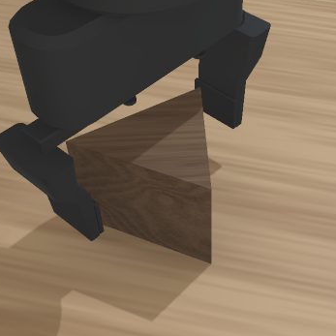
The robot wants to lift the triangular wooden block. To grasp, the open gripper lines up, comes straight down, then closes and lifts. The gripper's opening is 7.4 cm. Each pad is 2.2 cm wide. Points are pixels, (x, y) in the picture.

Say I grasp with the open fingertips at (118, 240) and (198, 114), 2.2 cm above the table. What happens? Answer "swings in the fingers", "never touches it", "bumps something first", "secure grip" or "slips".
secure grip
